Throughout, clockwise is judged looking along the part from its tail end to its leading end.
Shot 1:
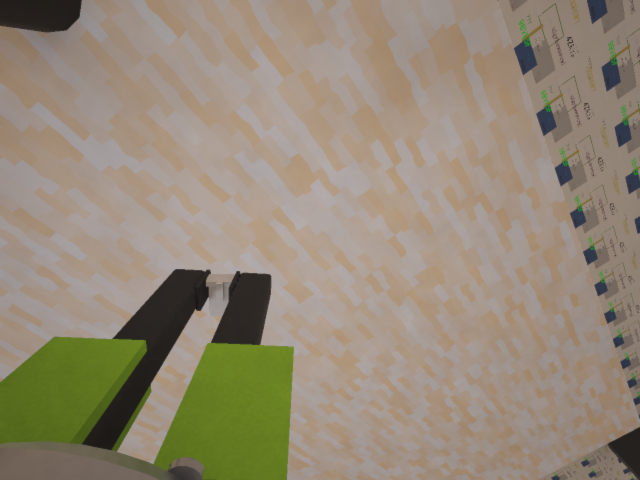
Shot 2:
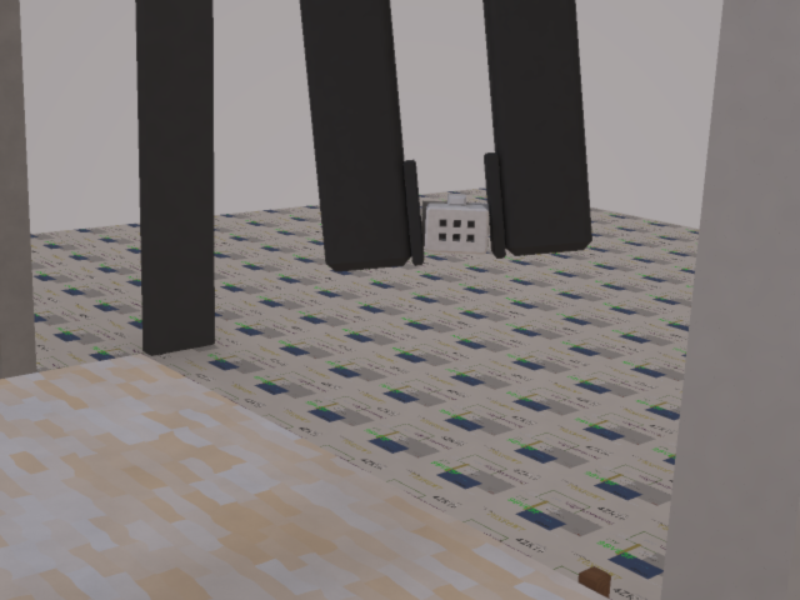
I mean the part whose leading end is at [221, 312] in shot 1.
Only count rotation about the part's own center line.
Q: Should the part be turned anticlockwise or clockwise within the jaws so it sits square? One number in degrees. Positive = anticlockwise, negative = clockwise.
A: -8
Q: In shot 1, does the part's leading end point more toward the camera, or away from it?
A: Away
